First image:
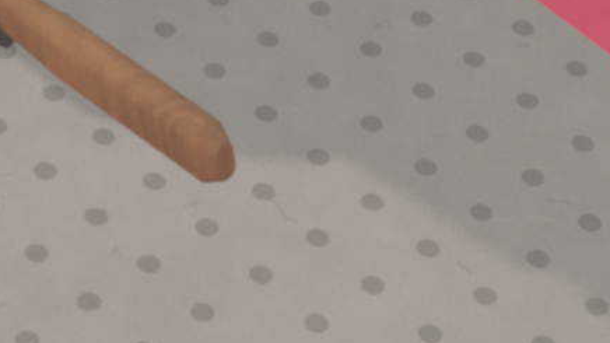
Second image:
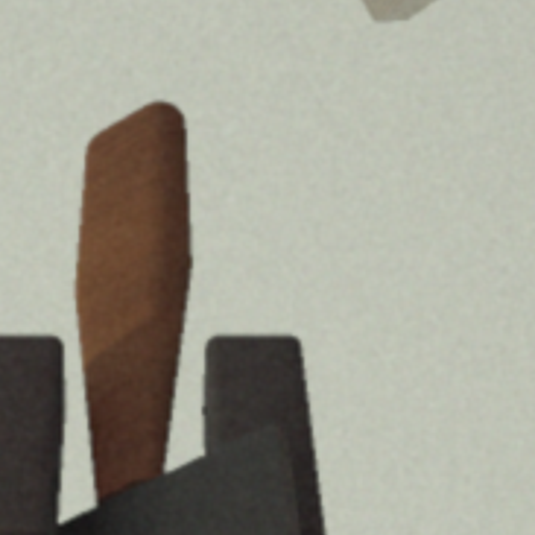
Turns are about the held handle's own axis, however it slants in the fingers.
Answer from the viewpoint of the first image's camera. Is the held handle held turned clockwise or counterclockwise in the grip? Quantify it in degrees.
Clockwise, 31°

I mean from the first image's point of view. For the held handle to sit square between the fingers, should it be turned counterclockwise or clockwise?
Counterclockwise

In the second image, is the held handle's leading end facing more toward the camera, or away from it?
Away

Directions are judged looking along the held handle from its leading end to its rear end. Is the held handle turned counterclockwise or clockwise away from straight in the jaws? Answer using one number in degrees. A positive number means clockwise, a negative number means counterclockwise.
31

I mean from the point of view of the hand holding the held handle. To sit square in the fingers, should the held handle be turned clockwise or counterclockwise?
Clockwise
